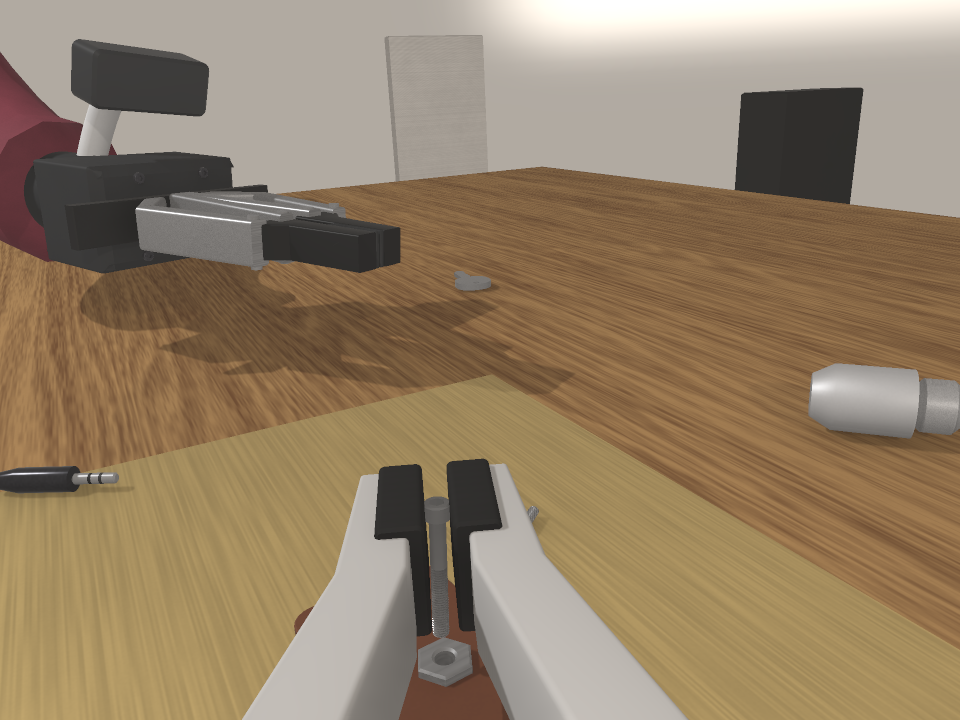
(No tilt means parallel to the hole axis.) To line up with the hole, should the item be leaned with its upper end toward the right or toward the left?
Its upper end should be leaned toward the left.
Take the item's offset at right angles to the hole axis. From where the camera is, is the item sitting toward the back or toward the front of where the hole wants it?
front
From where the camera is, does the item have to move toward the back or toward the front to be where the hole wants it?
back
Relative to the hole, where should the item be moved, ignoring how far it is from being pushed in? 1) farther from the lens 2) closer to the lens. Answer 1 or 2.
1
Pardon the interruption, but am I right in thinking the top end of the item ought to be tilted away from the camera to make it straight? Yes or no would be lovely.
No
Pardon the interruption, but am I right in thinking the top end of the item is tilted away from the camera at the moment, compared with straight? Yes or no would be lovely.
Yes
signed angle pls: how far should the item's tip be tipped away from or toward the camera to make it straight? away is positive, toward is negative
+2°
